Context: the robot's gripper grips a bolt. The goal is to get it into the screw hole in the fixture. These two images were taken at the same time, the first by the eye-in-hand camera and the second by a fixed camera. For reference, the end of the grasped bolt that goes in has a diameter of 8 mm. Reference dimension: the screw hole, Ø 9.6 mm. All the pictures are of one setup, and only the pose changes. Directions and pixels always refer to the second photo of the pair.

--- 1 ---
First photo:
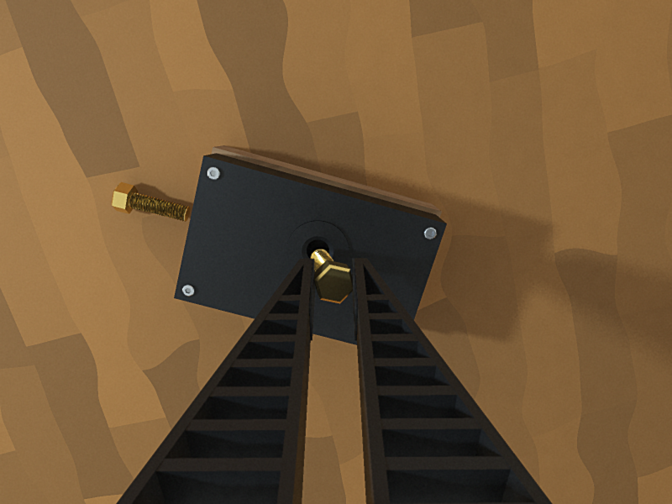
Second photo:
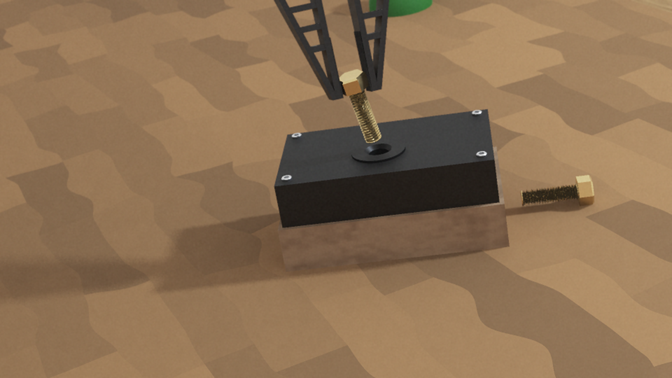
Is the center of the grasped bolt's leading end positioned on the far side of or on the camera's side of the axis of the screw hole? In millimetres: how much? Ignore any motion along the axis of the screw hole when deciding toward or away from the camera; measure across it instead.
Far side, 1.2 mm

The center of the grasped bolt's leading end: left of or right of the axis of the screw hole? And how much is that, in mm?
Left, 1.3 mm

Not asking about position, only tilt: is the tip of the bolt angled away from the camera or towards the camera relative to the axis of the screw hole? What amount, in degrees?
Away, 1.6 deg

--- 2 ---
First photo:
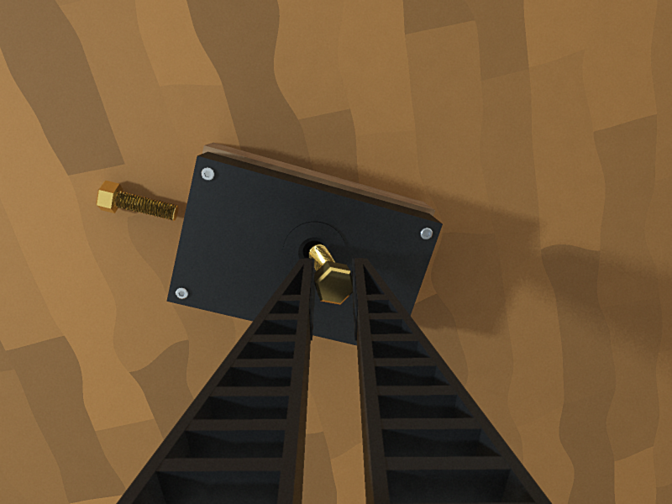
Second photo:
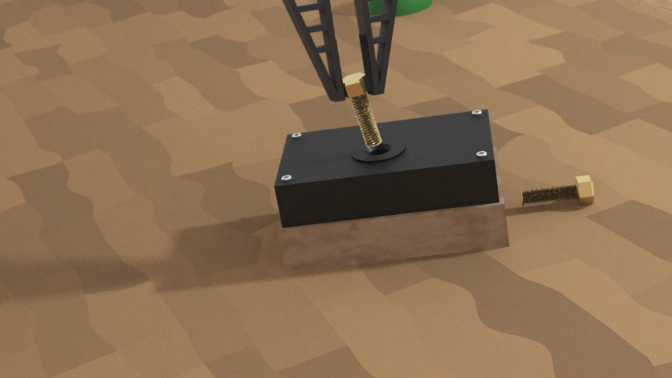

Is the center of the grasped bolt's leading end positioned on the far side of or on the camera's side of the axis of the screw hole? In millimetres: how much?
Camera's side, 1.0 mm

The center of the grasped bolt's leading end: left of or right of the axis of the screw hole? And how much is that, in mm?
Left, 1.5 mm

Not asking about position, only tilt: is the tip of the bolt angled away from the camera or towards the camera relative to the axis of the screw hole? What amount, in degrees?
Towards, 1.7 deg

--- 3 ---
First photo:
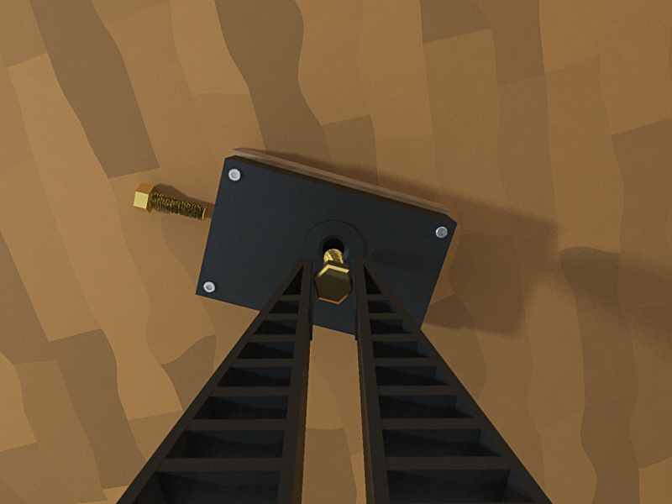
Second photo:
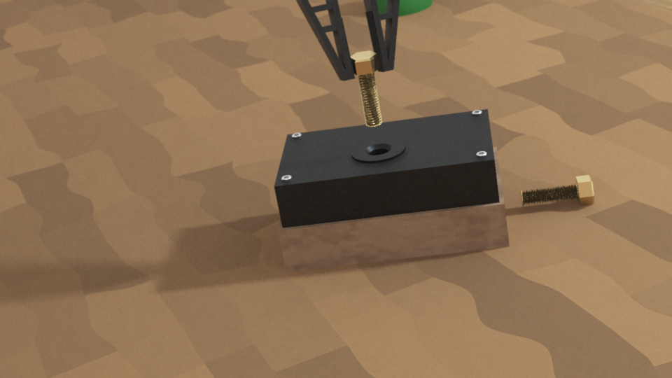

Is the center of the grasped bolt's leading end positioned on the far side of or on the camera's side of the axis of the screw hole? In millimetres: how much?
0.0 mm

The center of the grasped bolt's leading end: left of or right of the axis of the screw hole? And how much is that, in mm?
0.0 mm

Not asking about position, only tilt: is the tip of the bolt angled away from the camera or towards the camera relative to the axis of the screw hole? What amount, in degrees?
0.0 deg

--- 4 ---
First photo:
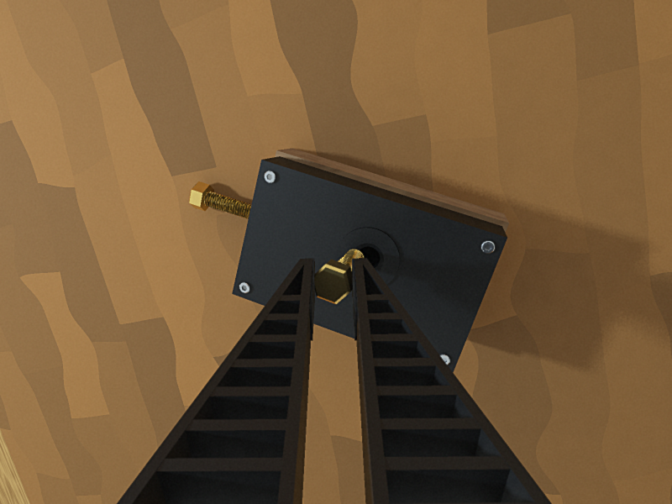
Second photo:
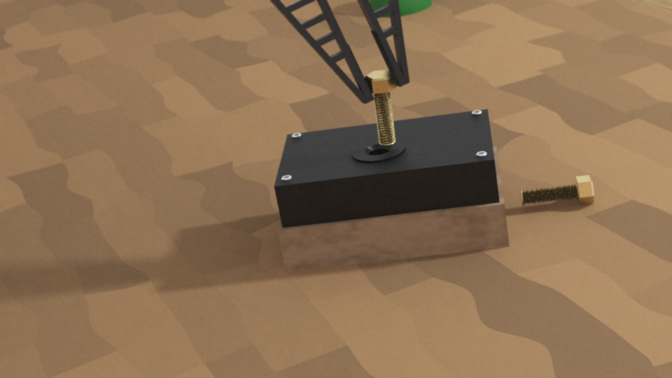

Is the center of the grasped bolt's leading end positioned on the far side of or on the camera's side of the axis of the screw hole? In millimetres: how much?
Far side, 0.2 mm

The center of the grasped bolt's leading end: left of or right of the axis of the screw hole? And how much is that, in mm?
Right, 4.8 mm

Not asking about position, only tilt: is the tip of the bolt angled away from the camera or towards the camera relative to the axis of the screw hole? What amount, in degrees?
Towards, 0.5 deg
